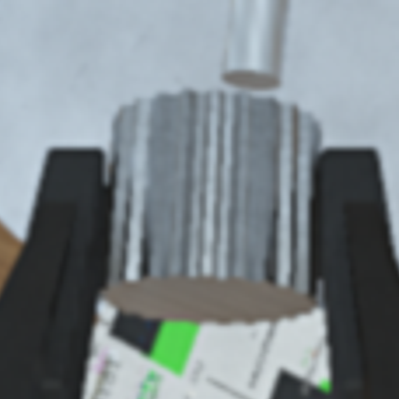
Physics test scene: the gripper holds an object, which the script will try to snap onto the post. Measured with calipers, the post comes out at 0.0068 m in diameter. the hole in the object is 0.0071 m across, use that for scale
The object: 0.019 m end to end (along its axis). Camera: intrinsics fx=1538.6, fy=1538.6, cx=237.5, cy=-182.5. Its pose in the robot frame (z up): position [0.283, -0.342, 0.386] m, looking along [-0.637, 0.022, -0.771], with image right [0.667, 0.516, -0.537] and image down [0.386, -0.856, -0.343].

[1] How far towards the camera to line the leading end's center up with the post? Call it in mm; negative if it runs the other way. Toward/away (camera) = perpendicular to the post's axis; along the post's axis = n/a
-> 1.5
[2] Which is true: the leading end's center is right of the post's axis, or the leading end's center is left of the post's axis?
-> left
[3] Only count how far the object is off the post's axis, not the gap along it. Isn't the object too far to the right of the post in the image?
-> No
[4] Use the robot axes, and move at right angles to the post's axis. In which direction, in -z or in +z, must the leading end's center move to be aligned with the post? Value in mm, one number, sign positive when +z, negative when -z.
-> -0.6
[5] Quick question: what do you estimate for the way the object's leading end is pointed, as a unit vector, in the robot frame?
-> [-0.63, 0.77, -0.11]
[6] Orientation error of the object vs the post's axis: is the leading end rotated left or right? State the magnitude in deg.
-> 4 degrees left
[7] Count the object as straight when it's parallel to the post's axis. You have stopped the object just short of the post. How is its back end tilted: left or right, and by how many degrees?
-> Right, 4°
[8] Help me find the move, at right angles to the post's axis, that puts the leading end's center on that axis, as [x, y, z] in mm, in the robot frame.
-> [2.9, 1.9, -0.6]
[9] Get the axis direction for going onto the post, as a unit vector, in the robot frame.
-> [-0.56, 0.82, -0.13]
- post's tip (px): (251, 80)
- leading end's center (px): (217, 125)
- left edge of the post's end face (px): (221, 76)
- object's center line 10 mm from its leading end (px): (212, 216)
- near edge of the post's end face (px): (253, 70)
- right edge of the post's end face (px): (281, 84)
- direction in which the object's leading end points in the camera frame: [0.04, -0.87, 0.50]
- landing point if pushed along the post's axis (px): (222, 81)
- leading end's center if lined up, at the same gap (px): (246, 125)
